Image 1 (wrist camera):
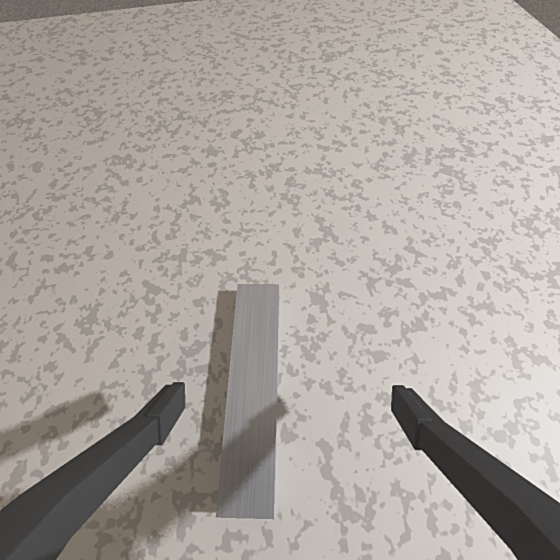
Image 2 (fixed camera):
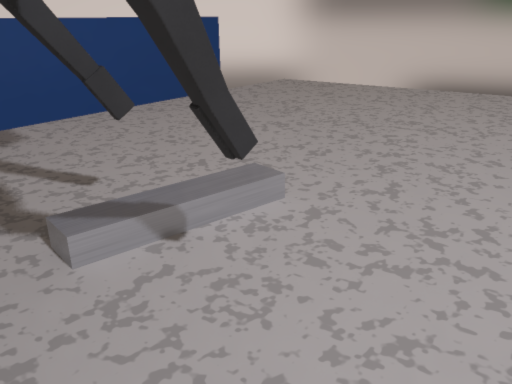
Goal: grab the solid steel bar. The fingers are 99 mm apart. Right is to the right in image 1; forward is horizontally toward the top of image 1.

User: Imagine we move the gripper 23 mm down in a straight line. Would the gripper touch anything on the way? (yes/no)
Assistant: no
